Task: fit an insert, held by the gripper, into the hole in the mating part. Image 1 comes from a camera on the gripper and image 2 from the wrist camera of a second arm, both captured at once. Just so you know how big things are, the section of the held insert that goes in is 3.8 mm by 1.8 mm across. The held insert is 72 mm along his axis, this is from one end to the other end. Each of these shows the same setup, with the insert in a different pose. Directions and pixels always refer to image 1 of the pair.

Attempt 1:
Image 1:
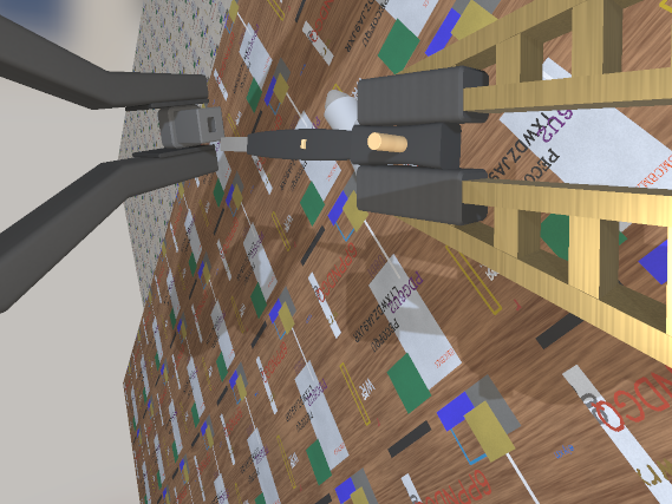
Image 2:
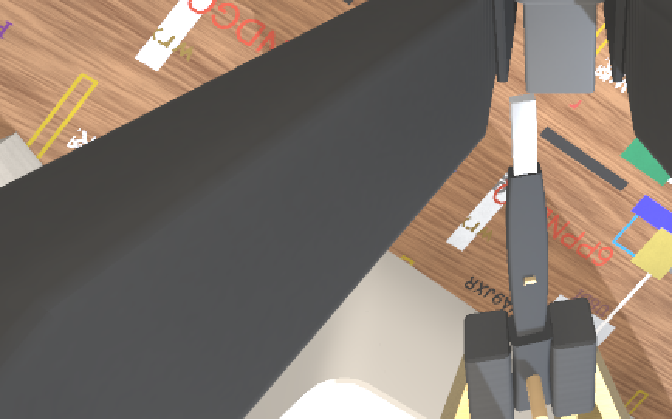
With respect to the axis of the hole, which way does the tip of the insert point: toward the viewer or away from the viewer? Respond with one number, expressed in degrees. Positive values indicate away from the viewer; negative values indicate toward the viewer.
0
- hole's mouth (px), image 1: [211, 124]
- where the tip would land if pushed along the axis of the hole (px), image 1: [215, 144]
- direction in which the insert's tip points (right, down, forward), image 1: [-0.68, -0.01, 0.73]

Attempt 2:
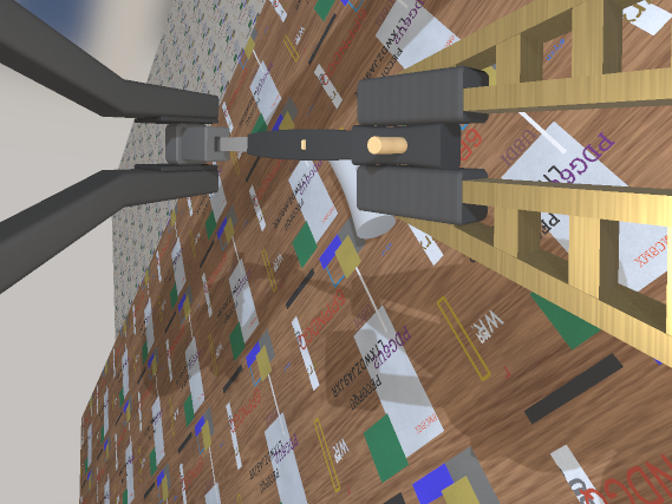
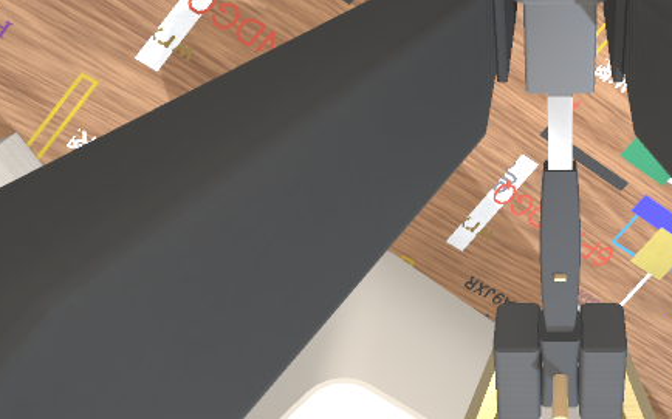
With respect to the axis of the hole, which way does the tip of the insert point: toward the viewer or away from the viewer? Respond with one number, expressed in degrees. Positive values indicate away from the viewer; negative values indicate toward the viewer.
0
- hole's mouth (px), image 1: [218, 144]
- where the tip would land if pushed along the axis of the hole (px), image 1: [218, 144]
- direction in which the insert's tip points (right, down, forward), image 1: [-0.68, -0.01, 0.73]

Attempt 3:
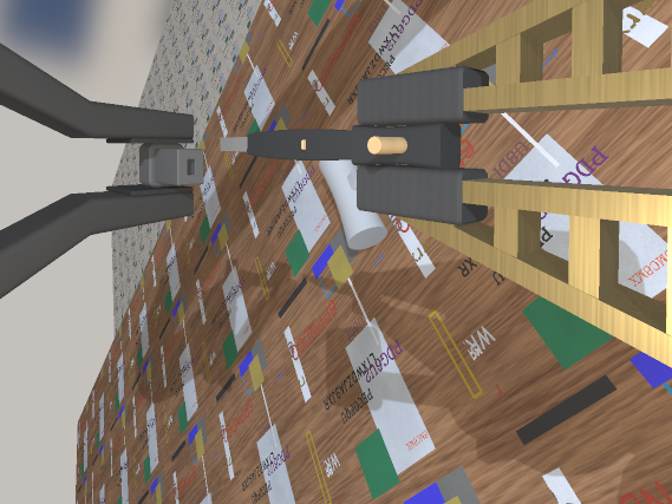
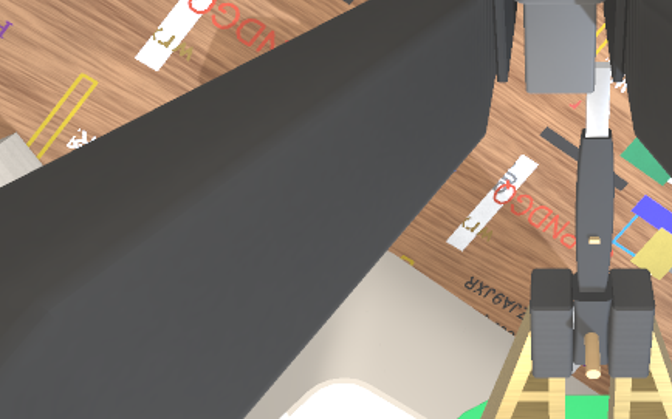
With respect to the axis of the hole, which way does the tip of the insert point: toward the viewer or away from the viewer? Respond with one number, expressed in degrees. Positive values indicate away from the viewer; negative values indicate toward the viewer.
0
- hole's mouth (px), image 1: [191, 167]
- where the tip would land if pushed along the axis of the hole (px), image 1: [217, 144]
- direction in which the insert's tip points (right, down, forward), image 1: [-0.68, -0.01, 0.73]

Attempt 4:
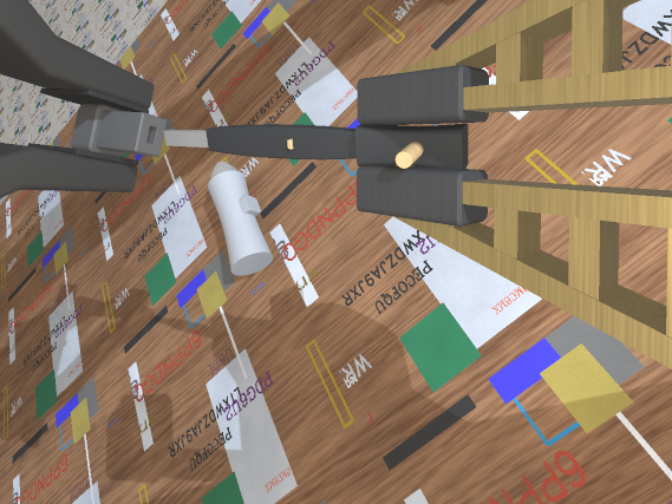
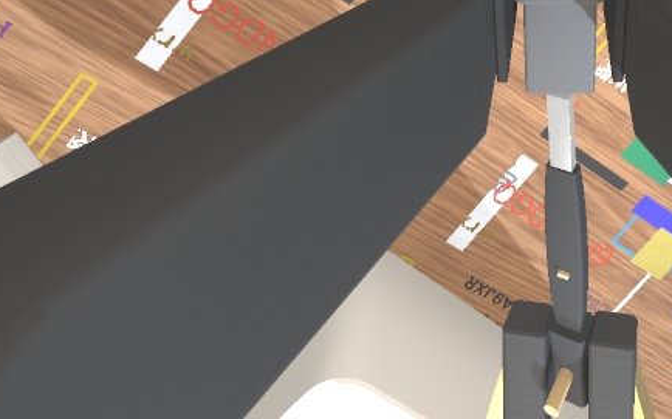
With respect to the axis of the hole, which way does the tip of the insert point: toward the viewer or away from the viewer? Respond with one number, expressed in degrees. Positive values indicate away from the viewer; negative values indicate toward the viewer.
0
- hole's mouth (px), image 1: [152, 135]
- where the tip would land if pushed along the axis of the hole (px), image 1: [156, 136]
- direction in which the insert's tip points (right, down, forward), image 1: [-0.89, -0.04, 0.46]

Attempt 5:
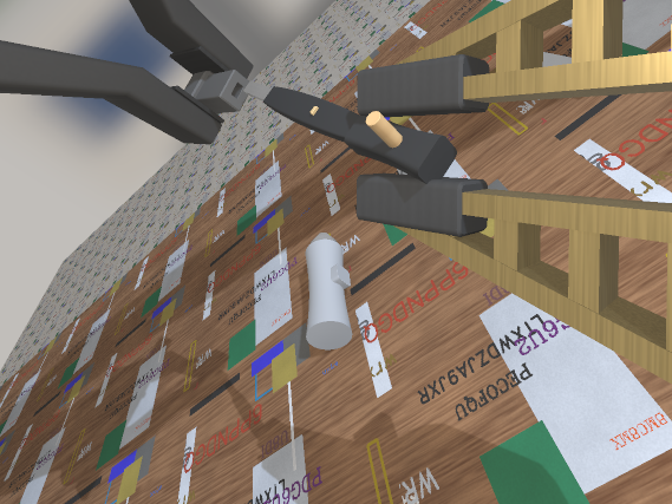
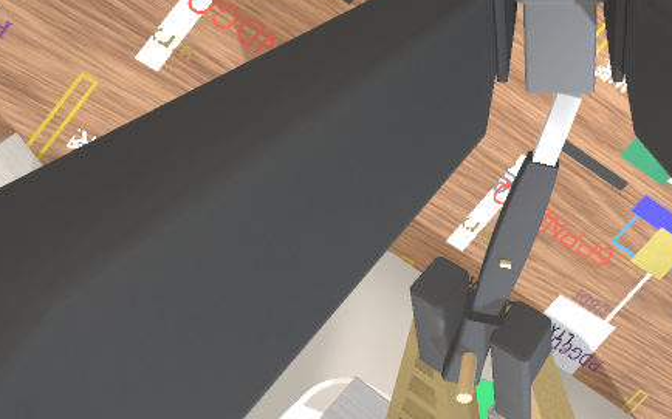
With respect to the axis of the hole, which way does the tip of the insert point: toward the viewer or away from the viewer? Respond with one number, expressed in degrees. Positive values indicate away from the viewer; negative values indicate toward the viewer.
11
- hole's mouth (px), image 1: [237, 90]
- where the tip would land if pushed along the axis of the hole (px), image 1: [242, 88]
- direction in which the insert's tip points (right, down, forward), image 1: [-0.56, -0.28, 0.78]

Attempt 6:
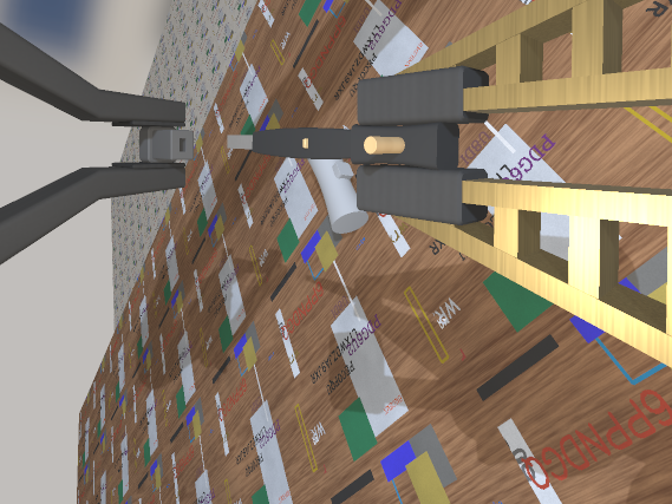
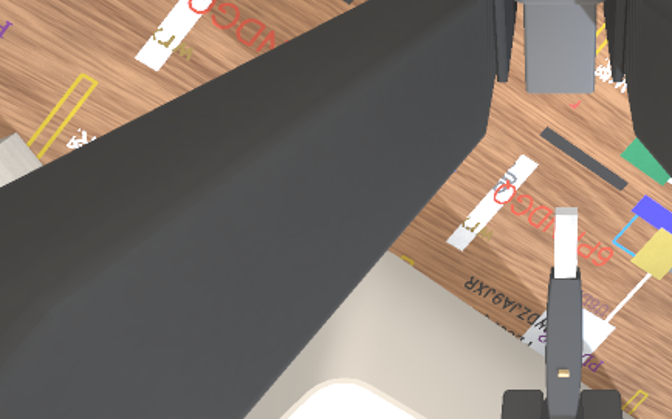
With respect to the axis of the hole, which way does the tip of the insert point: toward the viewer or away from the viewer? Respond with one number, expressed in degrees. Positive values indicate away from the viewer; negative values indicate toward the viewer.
2
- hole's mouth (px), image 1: [182, 144]
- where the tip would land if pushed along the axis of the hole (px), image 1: [185, 141]
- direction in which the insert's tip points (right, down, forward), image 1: [-0.65, -0.03, 0.76]
